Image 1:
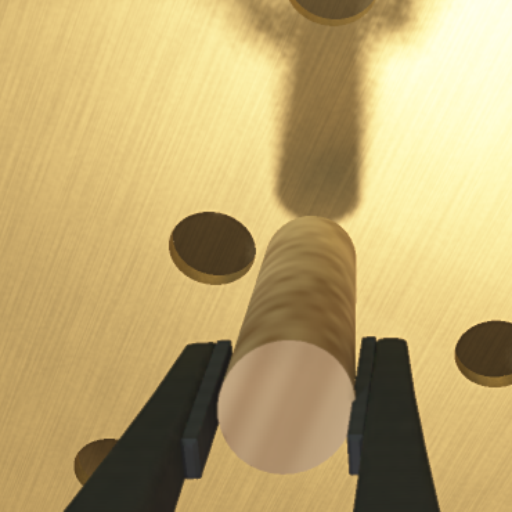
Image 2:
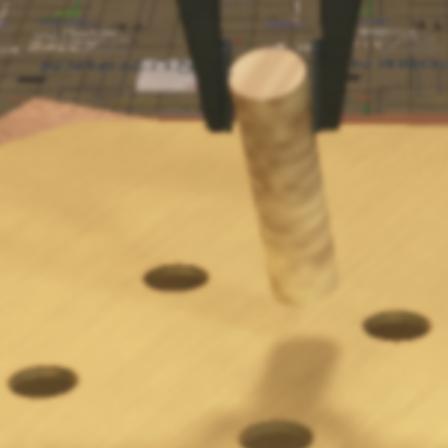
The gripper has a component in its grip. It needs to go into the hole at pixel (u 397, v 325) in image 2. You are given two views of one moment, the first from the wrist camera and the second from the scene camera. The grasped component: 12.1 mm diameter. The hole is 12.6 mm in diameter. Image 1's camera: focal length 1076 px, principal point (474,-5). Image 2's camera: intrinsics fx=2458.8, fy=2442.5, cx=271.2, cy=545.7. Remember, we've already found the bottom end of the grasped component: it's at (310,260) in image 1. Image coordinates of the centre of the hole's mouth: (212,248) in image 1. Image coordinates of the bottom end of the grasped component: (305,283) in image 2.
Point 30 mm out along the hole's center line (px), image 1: (157,395)
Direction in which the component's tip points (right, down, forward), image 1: [-0.11, -0.03, 0.99]
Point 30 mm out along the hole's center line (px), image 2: (397,169)
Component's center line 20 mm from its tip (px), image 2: (289,199)
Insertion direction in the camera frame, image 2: [0.02, 0.85, 0.53]
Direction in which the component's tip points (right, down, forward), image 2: [0.14, 0.62, 0.77]
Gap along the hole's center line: 11.0 mm
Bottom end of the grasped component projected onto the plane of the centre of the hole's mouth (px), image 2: (305,339)
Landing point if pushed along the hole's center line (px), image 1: (320,215)

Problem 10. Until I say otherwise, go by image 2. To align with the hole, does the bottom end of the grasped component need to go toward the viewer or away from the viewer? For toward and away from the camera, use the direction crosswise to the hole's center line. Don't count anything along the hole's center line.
Away

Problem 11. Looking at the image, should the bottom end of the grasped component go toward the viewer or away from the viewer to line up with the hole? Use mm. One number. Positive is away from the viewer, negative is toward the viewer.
5.0

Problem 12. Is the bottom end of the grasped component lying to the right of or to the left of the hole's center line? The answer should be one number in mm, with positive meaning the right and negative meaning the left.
-16.1

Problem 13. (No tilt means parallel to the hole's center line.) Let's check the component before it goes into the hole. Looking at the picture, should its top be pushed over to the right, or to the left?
Right

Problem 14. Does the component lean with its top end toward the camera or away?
toward
